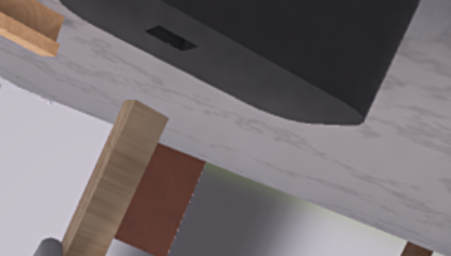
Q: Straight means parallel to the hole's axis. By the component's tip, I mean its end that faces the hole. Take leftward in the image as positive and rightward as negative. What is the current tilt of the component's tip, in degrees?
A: -3°

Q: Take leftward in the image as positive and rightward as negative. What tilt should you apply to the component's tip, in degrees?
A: 3°

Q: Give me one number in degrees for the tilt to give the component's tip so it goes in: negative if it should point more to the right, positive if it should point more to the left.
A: +3°
